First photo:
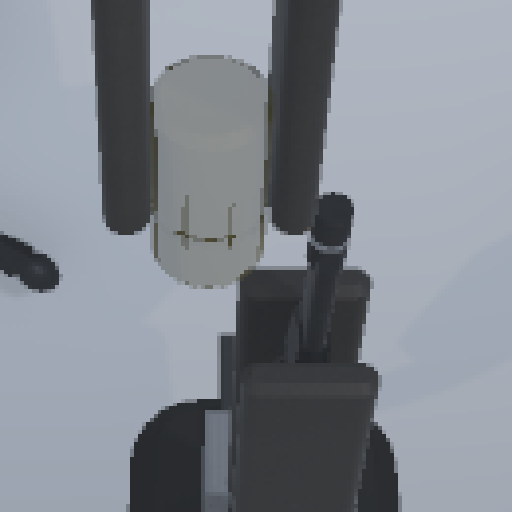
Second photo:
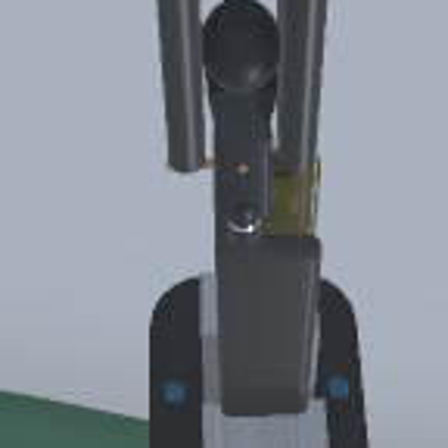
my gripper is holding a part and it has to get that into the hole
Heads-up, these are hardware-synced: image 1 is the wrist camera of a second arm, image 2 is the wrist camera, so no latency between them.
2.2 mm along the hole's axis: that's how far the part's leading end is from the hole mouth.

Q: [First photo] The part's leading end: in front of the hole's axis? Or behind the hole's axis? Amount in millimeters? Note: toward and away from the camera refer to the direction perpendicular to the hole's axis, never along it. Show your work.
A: The first photo: tip at (334, 207), hole at (207, 243)
The second photo: tip at (244, 237), hole at (281, 164)
Let g be the gap along the axis, d the offset away from the first photo's camera, and s the offset to the right in the first photo
s ≈ 14.0 mm
In the first photo it looks -4.5 mm out along the axis: 0.57 g - 0.82 d + 0.05 s = -4.5
In the second photo it looks -5.2 mm across the axis (right is positive): -0.98 d + 0.18 s = -5.2
Solving: g = 2.2 mm, d = 7.9 mm
Final answer: 7.9 mm behind

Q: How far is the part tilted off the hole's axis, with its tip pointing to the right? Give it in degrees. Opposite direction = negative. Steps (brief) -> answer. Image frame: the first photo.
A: Tip at (334, 207)
30 mm back along its center line: (310, 339)
If it were straight, that would be at (317, 342)
The difference has a component of 6.4 px to the left
At about 7.75 px/mm, that's 6.4 / 7.75 = 0.8 mm
Its rear end leans asin(0.8 / 30) = 2° that way, so its tip points to the right
Final answer: 2

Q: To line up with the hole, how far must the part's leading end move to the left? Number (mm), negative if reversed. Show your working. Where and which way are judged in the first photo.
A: Tip at (334, 207), hole at (207, 243)
Gap along the axis ≈ 2.2 mm
Pushed straight in, it lands at (336, 196)
Its miss has a component of 124.2 px to the right
Scale that way ≈ 8.87 px/mm
Offset = 124.2 / 8.87 = 14.0 mm
Final answer: 14.0

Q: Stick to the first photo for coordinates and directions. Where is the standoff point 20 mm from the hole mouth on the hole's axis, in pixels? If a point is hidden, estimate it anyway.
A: (205, 336)

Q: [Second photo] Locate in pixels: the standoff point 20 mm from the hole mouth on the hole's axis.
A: (285, 86)

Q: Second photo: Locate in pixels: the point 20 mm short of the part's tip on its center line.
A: (242, 157)

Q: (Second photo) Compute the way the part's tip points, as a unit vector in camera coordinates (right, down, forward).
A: [0.04, 0.61, 0.79]

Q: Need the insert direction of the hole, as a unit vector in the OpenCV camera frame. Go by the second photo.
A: [0.03, 0.59, 0.81]

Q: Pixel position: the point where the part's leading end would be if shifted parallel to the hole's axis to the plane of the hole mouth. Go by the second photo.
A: (244, 244)

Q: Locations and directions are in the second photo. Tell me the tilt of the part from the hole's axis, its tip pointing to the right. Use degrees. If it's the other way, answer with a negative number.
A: 1
